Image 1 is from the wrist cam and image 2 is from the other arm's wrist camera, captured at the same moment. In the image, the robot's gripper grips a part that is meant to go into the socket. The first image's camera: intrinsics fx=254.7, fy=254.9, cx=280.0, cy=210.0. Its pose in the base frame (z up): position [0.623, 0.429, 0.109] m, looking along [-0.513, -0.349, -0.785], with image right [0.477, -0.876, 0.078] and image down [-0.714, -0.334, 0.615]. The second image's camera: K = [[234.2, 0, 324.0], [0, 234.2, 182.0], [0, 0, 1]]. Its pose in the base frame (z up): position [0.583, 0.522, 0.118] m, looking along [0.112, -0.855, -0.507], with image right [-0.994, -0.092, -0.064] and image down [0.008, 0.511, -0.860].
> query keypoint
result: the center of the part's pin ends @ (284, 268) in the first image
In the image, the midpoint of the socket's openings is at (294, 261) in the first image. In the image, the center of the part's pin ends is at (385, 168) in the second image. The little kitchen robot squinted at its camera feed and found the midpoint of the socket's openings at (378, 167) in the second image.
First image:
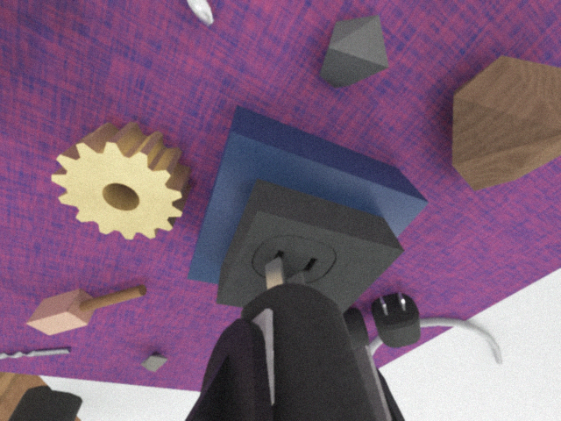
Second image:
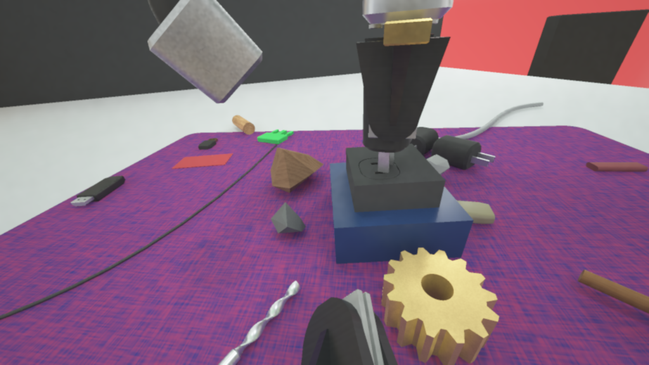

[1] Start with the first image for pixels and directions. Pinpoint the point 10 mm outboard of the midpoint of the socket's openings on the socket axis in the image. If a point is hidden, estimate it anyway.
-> (298, 285)
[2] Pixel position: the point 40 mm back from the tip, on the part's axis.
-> (307, 400)
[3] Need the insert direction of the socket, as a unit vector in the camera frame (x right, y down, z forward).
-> [-0.08, -0.62, 0.78]
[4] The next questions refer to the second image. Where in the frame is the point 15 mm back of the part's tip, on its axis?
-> (387, 145)
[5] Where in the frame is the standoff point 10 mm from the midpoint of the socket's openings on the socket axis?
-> (379, 153)
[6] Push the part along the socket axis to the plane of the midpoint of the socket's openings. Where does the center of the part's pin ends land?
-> (385, 169)
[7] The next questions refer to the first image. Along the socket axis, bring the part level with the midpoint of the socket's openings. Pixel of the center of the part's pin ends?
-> (284, 267)
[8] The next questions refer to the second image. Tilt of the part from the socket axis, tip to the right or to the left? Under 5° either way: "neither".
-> neither
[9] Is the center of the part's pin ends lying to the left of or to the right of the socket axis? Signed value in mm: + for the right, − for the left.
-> 5
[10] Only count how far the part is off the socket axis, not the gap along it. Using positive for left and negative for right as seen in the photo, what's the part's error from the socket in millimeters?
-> -5 mm
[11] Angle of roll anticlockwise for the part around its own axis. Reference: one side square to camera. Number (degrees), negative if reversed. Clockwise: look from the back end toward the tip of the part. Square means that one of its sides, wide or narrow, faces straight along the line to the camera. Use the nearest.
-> -13
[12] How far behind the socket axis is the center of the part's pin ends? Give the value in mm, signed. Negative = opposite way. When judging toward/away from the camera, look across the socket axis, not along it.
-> -1
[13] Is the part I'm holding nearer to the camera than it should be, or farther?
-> It's nearer than it should be.
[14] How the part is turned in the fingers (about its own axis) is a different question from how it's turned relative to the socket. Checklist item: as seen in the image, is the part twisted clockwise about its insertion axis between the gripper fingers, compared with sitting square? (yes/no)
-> Yes
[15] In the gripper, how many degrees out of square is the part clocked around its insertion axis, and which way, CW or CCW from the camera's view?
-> 13° CW
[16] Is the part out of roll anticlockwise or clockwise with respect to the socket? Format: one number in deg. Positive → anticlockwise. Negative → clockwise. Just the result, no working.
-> -27
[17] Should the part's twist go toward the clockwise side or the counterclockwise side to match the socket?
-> counterclockwise
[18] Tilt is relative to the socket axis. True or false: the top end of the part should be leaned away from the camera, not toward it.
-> False
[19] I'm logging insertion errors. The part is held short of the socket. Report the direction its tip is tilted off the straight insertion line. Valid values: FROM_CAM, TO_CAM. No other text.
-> TO_CAM
